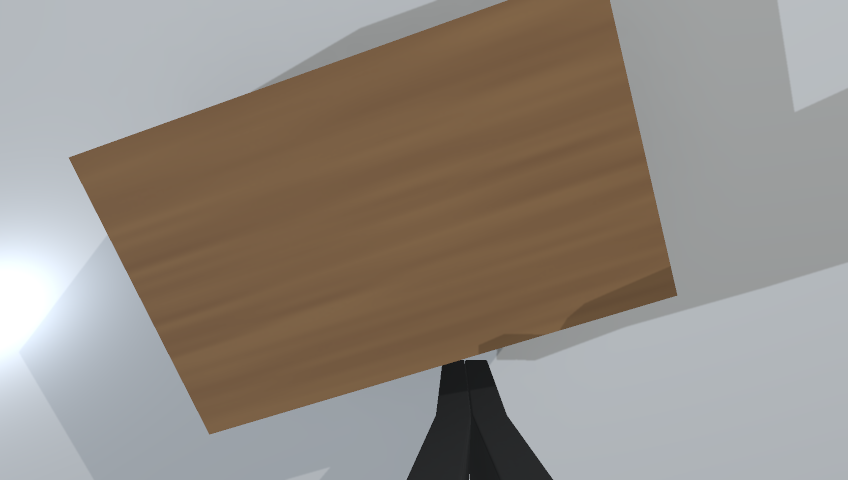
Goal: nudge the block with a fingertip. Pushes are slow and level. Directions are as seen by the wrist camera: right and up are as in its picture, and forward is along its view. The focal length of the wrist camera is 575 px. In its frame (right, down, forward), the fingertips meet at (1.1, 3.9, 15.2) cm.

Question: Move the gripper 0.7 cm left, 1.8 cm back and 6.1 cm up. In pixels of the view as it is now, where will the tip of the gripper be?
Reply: (437, 147)

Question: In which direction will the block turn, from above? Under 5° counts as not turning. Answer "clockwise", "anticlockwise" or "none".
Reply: anticlockwise

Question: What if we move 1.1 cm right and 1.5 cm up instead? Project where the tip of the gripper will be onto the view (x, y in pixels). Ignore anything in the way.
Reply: (507, 331)

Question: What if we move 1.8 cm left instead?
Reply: (396, 389)
